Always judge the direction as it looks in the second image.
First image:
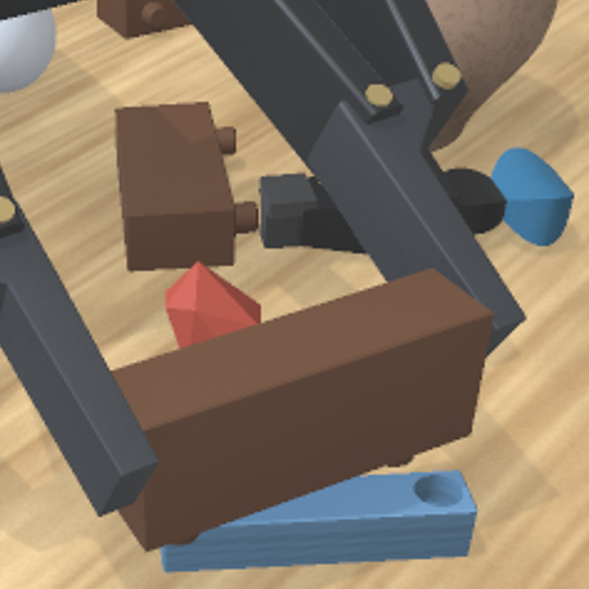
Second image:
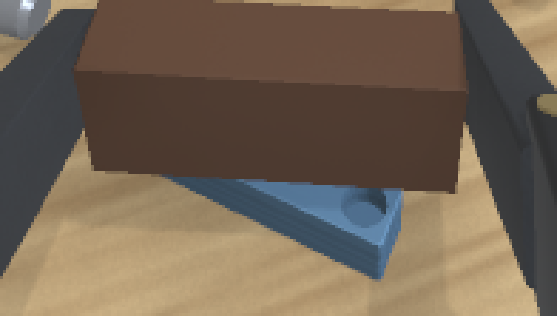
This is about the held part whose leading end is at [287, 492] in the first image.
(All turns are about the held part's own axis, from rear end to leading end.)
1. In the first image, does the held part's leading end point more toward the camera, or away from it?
away

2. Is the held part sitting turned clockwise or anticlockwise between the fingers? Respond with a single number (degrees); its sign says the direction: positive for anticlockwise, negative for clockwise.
-4
